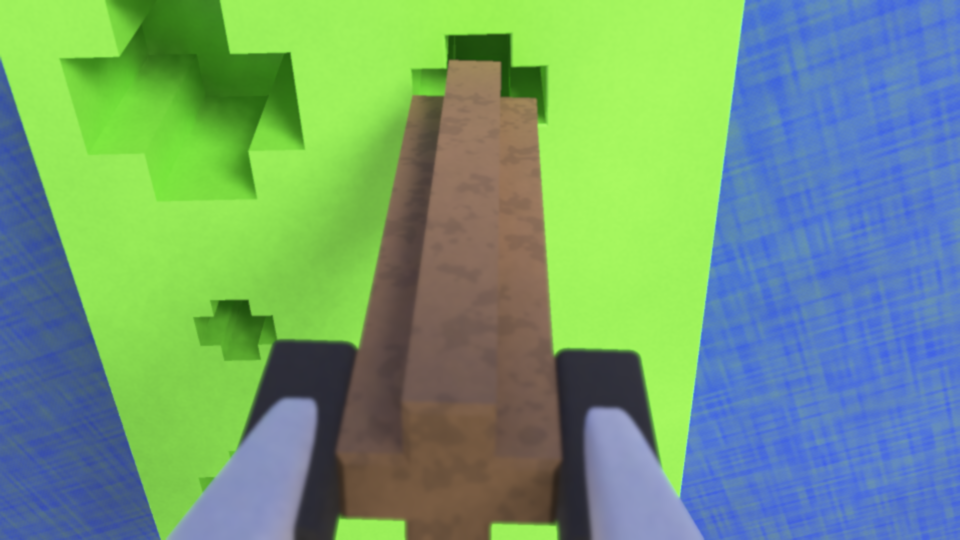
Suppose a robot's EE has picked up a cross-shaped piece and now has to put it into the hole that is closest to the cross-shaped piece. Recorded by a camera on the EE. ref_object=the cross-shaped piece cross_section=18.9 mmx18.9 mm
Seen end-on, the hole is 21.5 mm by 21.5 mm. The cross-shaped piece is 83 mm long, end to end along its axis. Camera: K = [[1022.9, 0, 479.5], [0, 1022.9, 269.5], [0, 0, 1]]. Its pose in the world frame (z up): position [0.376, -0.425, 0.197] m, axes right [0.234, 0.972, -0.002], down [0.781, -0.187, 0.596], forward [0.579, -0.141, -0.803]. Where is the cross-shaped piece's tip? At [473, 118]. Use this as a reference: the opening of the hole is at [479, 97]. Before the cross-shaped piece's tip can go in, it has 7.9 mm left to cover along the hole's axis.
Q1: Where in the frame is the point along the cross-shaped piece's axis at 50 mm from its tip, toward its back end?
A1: [462, 289]
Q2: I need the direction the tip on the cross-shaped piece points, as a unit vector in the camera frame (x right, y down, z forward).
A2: [0.02, -0.51, 0.86]
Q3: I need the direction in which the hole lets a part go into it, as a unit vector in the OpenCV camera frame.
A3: [0.00, -0.60, 0.80]
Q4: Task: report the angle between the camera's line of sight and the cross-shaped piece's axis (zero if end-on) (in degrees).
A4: 23°
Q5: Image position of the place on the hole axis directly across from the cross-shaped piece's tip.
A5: [479, 121]
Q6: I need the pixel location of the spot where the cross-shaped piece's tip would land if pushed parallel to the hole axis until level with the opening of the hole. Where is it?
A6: [474, 94]
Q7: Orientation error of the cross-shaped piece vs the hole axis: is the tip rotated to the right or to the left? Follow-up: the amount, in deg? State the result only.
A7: right, 1°
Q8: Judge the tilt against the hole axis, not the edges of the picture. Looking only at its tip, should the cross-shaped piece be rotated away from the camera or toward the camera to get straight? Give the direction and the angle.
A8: Toward the camera, 6°
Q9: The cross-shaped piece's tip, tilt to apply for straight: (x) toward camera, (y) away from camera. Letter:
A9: x
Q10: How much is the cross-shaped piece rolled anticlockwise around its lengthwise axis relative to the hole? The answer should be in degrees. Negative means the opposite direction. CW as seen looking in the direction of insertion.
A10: -3
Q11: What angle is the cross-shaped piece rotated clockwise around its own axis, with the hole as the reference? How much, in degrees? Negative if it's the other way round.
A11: +3
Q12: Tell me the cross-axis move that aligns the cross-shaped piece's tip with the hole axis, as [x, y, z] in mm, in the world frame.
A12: [0.7, 0.7, 0.0]
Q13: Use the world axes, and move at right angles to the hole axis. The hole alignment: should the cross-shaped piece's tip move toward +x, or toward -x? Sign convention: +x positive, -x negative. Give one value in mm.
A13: +1
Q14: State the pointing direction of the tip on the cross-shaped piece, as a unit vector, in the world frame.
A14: [0.10, 0.00, -0.99]
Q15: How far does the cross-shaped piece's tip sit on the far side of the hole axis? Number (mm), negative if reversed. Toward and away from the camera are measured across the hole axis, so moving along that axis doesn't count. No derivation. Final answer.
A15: -1
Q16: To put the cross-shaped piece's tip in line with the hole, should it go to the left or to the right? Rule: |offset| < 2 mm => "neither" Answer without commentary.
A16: neither
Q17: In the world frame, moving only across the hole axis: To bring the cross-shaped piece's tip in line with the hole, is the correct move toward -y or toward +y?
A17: +y
